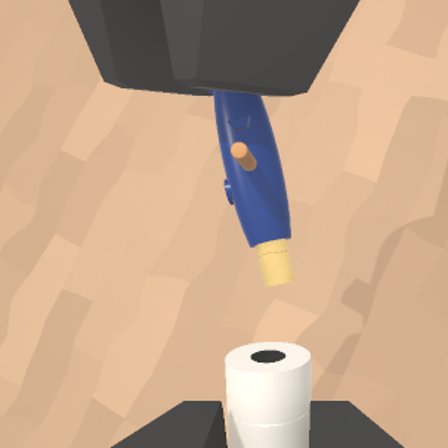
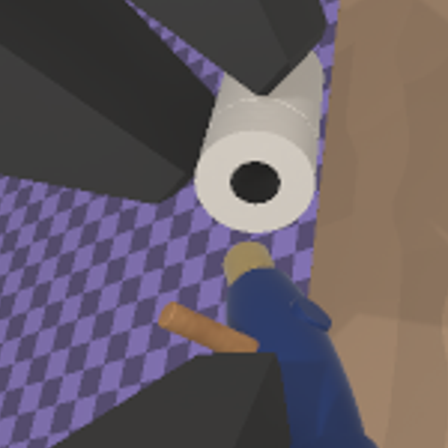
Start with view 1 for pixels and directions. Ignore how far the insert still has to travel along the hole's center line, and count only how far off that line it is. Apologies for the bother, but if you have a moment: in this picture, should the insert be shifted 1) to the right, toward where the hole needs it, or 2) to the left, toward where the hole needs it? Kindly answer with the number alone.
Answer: 2

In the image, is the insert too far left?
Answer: No

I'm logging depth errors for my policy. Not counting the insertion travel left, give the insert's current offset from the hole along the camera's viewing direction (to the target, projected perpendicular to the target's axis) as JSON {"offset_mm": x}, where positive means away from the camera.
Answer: {"offset_mm": 1}

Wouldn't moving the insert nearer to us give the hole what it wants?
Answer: Yes

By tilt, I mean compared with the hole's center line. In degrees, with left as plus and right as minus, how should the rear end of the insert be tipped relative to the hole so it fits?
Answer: -11°

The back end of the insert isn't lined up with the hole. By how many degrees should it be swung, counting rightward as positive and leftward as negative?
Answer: +11°

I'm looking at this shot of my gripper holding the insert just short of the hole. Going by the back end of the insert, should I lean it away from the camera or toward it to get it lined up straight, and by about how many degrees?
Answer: Toward the camera, 13°
